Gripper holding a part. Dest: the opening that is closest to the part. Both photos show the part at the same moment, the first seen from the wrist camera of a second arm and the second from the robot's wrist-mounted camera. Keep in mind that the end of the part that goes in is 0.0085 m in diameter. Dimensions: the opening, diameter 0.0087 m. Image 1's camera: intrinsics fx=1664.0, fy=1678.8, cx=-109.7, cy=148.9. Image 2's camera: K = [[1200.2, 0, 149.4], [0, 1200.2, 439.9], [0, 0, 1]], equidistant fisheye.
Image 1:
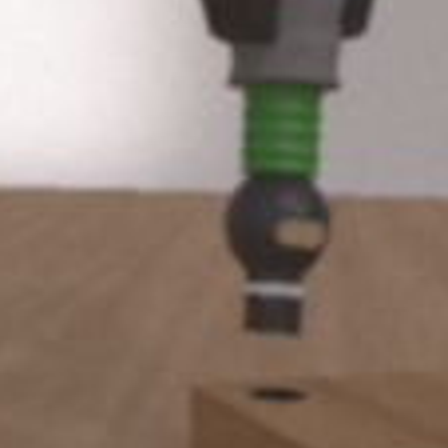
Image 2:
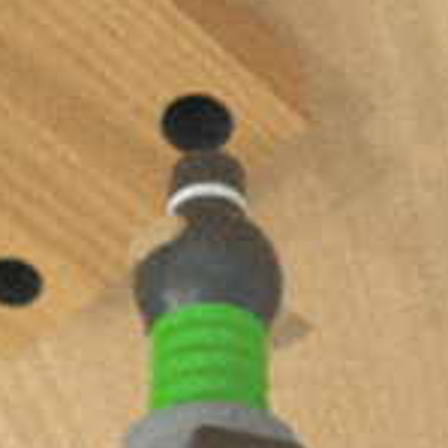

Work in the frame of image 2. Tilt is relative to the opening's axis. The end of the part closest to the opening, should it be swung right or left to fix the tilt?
It should be swung right.
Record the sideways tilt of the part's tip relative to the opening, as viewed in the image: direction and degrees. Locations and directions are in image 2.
Left, 2°
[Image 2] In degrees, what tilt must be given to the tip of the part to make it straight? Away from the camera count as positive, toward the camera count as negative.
+11°
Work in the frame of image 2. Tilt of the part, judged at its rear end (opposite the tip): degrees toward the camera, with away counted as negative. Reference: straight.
-11°
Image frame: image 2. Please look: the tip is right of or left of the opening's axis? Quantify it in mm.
1 mm right
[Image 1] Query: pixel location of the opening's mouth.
(277, 394)
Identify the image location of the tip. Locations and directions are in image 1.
(271, 334)
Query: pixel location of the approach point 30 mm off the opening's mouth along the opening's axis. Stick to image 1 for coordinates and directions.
(281, 188)
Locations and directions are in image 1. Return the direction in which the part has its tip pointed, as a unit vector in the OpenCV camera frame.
[-0.07, 0.99, -0.10]
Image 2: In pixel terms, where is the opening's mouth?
(196, 124)
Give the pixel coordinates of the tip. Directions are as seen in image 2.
(207, 174)
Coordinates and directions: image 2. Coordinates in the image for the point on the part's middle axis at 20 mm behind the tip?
(208, 314)
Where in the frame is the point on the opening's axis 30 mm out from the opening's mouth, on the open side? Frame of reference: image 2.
(186, 286)
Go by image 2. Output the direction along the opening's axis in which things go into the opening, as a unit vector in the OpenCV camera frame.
[0.06, -0.73, 0.68]
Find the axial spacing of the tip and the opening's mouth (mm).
9
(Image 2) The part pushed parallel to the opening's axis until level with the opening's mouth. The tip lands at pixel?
(209, 134)
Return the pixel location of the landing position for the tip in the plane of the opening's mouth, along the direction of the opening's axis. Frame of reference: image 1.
(270, 391)
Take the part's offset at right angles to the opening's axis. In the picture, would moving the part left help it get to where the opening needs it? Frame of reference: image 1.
No
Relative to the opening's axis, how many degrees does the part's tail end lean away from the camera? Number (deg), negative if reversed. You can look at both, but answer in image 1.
11
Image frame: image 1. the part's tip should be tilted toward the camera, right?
no
